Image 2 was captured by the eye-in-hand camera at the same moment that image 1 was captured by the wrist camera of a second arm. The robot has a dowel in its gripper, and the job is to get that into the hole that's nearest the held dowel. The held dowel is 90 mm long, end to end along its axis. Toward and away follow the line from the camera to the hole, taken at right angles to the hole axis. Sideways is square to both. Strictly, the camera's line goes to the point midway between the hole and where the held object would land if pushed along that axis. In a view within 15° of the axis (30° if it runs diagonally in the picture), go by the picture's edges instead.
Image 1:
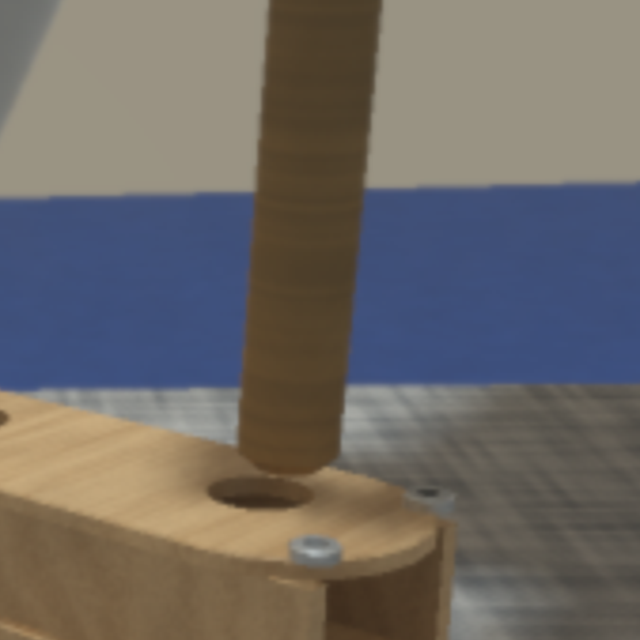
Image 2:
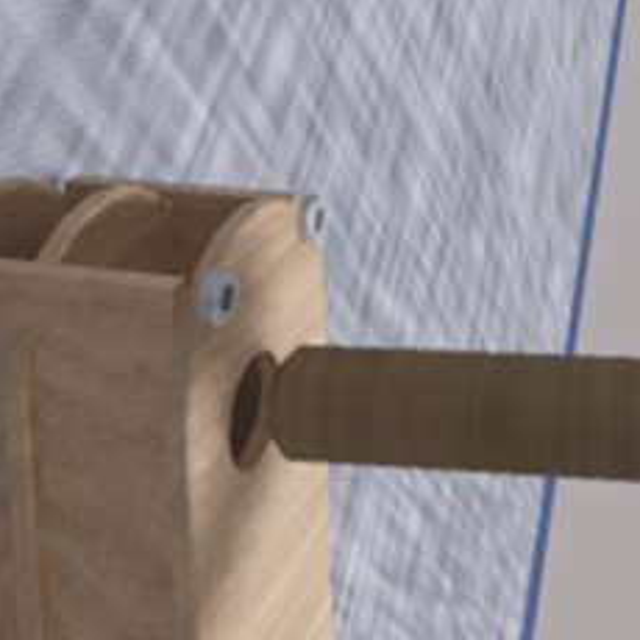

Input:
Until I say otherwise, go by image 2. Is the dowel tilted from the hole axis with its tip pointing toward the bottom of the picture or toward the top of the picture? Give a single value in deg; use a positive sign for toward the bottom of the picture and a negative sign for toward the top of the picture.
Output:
+4
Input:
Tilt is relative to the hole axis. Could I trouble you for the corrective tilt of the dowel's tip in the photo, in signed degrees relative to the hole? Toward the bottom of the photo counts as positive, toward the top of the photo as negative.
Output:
-4°
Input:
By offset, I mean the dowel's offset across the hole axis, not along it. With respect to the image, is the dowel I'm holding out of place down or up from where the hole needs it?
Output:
up
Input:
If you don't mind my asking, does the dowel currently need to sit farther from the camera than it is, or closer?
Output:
farther
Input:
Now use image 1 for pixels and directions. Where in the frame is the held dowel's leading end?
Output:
[286, 464]
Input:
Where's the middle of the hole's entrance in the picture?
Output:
[259, 492]
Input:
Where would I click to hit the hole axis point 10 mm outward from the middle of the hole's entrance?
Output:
[263, 417]
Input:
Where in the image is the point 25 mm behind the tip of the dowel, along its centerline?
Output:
[302, 271]
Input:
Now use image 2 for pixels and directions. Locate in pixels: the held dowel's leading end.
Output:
[281, 401]
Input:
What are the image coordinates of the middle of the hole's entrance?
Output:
[256, 410]
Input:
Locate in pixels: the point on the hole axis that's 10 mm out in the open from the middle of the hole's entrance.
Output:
[337, 420]
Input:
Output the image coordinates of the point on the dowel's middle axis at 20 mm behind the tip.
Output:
[452, 409]
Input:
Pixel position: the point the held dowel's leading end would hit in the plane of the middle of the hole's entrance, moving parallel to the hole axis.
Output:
[248, 396]
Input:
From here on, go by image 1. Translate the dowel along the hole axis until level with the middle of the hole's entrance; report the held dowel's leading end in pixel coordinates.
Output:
[284, 494]
